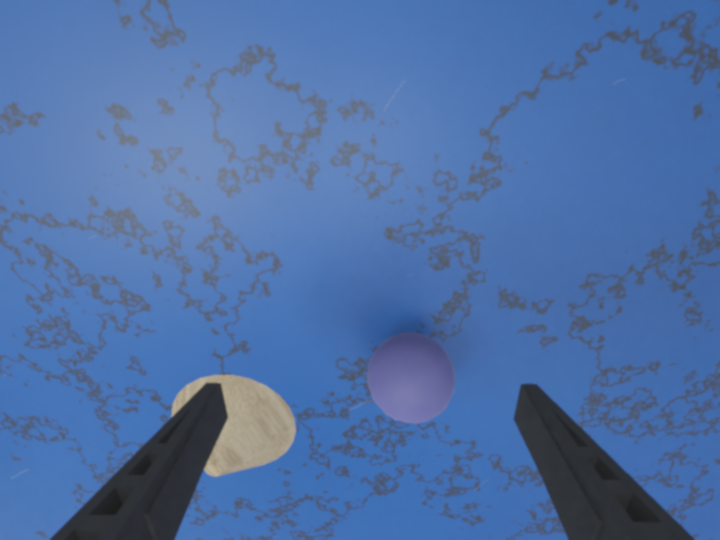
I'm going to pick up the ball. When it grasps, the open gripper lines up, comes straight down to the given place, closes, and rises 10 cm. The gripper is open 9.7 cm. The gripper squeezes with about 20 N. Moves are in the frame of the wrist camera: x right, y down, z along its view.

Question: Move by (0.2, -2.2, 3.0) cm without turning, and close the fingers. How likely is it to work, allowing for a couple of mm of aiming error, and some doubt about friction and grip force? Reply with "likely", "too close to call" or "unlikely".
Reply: unlikely

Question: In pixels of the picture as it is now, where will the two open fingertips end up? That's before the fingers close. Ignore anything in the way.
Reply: (257, 322) and (490, 322)

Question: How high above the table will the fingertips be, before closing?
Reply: 2.1 cm

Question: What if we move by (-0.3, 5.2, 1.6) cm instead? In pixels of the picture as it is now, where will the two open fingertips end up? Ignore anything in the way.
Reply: (232, 519) and (488, 522)

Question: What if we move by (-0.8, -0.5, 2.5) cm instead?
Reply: (228, 364) and (468, 365)

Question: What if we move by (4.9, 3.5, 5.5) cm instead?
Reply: (366, 430) and (566, 432)

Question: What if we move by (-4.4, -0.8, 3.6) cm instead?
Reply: (154, 351) and (377, 351)

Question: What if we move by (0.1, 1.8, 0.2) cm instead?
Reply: (230, 451) and (516, 453)

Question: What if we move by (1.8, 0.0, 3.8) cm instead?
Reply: (297, 368) and (519, 369)

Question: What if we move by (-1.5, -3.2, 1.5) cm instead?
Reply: (200, 302) and (458, 301)
